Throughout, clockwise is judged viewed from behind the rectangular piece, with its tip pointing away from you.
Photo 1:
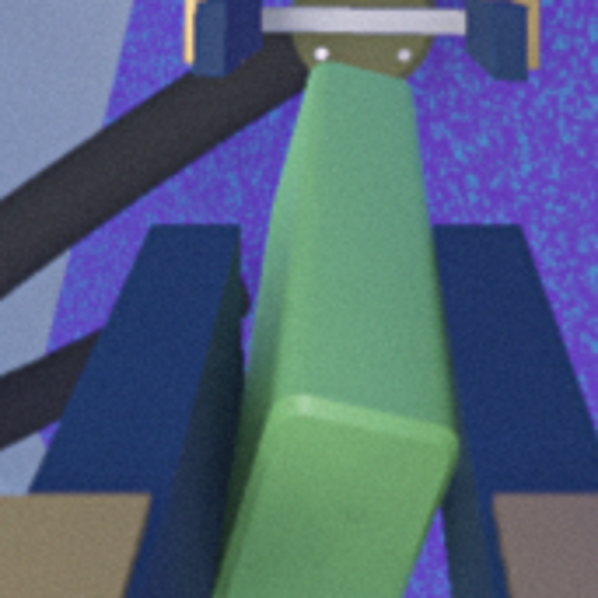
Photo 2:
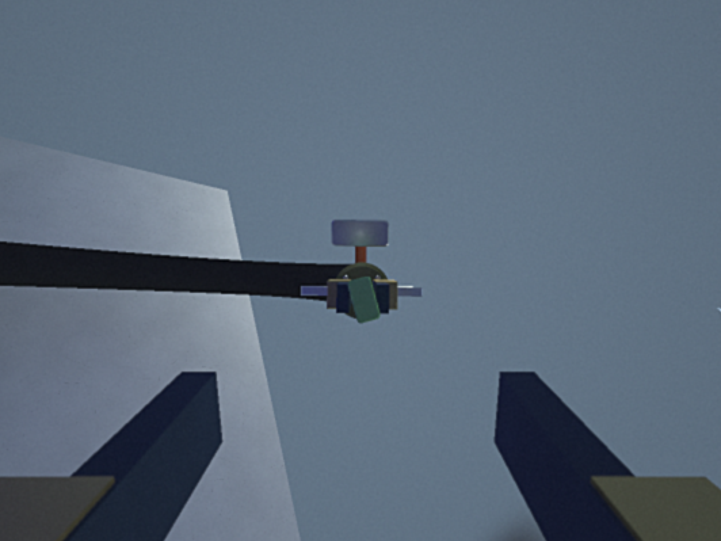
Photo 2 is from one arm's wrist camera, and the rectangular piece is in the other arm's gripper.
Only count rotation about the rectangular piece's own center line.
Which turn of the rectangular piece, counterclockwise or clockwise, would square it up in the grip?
Counterclockwise
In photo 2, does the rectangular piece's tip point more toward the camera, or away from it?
Toward
